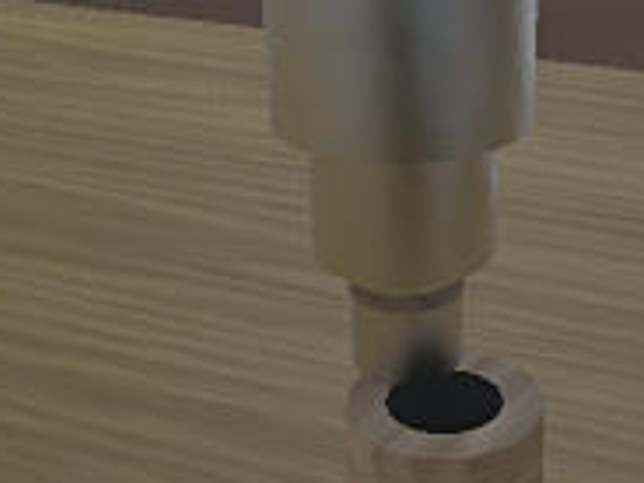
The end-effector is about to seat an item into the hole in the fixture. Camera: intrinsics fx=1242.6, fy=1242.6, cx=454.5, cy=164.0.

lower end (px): [407, 358]
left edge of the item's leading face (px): [354, 359]
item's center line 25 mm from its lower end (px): [404, 208]
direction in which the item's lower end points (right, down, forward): [0.00, 0.93, 0.37]
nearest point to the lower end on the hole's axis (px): [444, 388]
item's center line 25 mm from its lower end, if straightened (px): [404, 208]
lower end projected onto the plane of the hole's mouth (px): [407, 370]
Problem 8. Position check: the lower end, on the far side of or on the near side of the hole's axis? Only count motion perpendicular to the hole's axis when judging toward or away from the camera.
far side
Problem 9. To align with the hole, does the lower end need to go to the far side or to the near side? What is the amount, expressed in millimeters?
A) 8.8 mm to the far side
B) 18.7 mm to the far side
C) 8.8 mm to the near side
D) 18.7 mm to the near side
C
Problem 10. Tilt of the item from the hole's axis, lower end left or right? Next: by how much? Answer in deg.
0°
